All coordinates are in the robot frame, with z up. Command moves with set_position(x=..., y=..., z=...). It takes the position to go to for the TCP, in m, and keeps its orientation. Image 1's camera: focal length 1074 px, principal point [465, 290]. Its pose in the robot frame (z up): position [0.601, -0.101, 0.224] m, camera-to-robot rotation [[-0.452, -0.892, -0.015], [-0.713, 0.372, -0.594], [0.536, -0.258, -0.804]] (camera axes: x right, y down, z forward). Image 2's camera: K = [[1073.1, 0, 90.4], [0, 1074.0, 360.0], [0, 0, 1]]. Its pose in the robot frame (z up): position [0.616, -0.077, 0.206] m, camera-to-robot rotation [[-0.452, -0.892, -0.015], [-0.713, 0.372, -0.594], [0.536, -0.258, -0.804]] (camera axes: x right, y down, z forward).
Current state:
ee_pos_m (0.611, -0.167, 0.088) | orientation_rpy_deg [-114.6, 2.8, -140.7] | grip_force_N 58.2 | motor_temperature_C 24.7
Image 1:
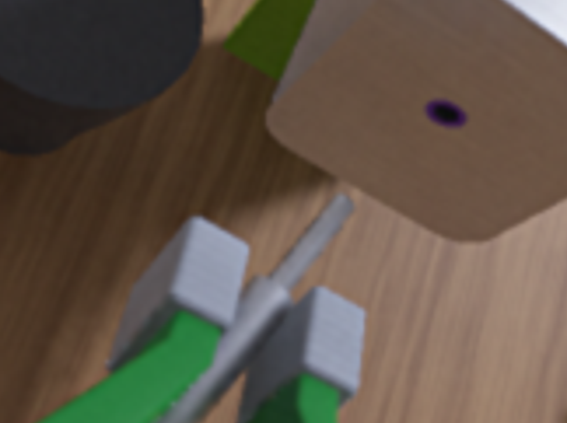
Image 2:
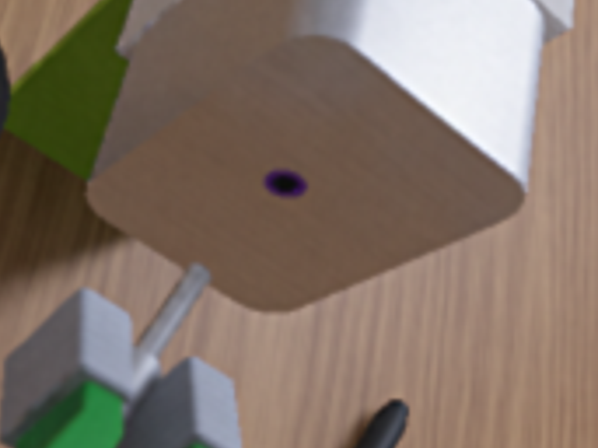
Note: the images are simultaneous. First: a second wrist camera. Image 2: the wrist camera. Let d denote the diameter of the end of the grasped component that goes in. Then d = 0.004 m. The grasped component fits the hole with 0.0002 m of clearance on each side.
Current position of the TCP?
(0.611, -0.167, 0.088)

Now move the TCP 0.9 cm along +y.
set_position(x=0.611, y=-0.158, z=0.088)
